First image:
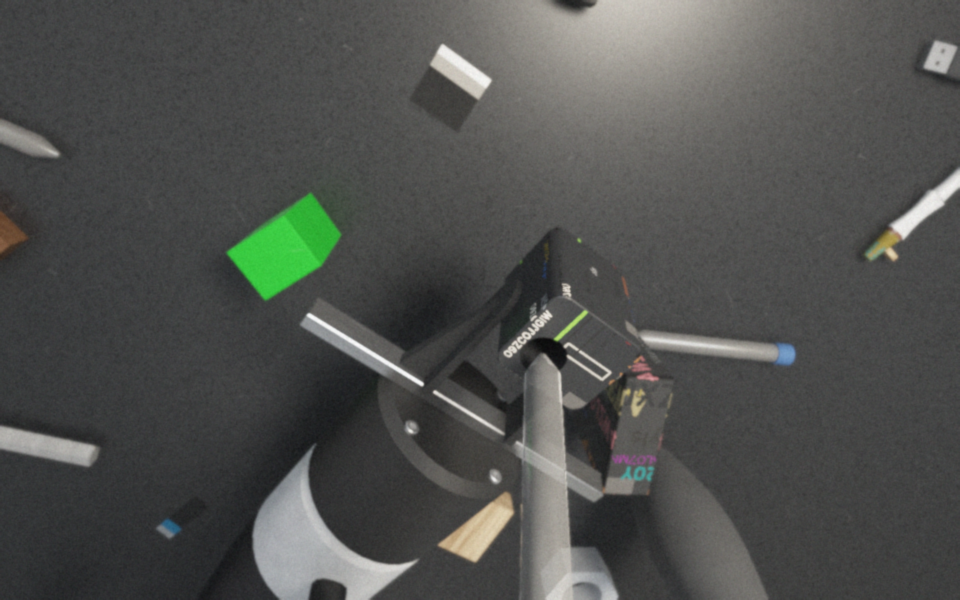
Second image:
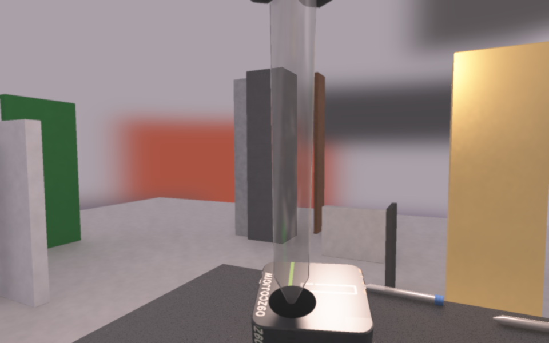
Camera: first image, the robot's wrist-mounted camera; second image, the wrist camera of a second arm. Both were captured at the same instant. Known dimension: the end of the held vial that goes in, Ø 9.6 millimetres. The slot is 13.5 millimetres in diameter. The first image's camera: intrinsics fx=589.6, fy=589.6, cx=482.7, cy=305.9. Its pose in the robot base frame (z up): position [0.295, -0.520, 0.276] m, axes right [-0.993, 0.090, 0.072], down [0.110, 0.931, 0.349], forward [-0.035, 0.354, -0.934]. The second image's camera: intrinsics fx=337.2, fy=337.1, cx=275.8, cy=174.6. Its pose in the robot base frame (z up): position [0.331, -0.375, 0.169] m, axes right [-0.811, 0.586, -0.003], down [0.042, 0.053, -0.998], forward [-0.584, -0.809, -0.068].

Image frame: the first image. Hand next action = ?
It's lined up and straight, so guide it straight in.
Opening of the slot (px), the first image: [543, 356]
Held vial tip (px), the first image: [542, 356]
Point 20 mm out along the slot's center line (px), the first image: [543, 405]
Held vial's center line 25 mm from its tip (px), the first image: [543, 420]
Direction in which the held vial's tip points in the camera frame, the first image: [0.07, -0.55, 0.83]
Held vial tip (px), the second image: [291, 300]
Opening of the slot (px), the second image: [292, 300]
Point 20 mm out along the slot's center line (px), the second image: [291, 237]
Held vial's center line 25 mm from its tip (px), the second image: [291, 220]
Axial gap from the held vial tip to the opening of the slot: 0.0002 m
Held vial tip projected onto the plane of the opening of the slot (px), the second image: [291, 301]
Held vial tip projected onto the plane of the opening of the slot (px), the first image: [542, 356]

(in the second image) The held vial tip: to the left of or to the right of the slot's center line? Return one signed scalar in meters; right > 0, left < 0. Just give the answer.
-0.0003

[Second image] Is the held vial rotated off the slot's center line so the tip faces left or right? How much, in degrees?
1° left

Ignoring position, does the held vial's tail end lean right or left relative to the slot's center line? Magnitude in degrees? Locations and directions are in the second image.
1° right
